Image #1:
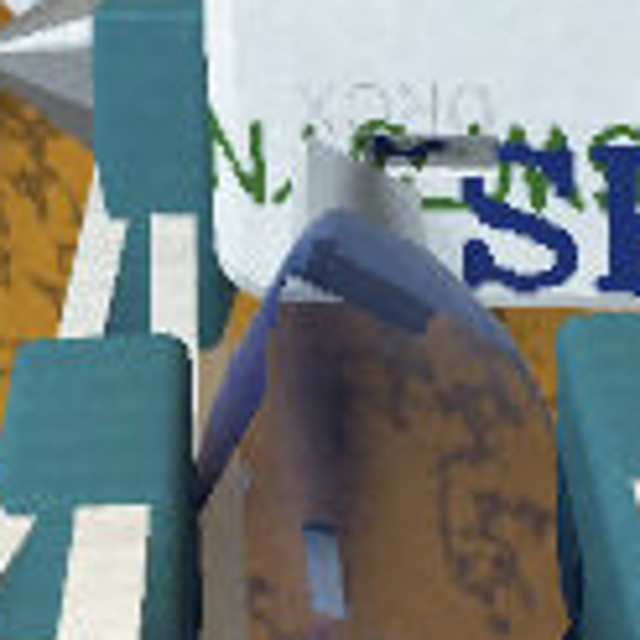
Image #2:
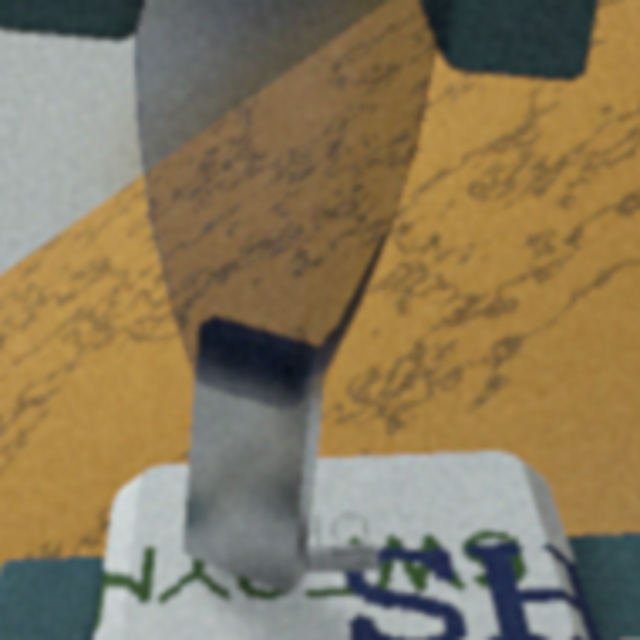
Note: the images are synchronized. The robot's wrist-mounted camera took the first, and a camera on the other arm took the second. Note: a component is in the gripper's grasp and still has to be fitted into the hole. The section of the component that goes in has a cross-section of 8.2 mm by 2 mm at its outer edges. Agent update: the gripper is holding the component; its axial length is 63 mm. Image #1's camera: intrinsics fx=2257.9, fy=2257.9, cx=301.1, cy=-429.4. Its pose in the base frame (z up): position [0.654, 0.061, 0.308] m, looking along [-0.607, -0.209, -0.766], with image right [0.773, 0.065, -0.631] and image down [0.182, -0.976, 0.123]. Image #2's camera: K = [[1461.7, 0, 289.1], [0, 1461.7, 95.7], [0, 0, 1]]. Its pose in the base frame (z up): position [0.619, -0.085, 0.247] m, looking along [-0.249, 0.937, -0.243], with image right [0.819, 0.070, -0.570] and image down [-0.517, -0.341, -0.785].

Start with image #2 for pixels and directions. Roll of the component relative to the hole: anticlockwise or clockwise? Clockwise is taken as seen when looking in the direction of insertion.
clockwise
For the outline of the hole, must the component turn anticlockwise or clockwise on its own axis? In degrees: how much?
29° anticlockwise
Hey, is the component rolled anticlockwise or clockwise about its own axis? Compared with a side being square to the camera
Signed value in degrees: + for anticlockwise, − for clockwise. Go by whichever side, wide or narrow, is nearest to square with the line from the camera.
-26
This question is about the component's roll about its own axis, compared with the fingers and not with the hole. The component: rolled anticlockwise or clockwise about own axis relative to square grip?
clockwise
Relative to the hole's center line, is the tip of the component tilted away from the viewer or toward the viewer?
toward
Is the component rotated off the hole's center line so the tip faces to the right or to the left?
left
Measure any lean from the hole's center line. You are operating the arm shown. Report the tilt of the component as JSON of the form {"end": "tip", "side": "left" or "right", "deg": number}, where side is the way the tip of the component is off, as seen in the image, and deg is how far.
{"end": "tip", "side": "left", "deg": 6}
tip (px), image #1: (356, 173)
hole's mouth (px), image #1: (431, 155)
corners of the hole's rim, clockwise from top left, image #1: (364, 138), (497, 140), (498, 172), (365, 169)
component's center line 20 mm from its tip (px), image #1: (366, 319)
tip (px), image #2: (243, 567)
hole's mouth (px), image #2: (315, 559)
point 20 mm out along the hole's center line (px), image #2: (308, 292)
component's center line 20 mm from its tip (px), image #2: (266, 288)
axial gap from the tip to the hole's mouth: 0 mm
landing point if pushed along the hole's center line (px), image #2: (243, 573)
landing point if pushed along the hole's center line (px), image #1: (356, 170)
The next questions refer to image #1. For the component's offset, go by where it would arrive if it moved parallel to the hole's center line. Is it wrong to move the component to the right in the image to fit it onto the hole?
No
